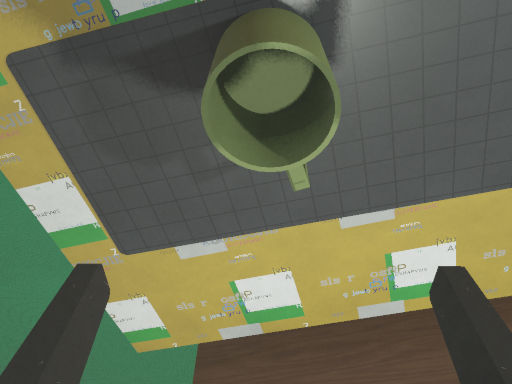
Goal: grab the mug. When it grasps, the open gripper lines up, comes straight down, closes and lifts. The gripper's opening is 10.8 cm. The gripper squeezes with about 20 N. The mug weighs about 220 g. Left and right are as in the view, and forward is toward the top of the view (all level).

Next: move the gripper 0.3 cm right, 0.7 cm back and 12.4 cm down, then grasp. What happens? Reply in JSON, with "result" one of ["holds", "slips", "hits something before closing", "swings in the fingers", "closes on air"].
{"result": "closes on air"}
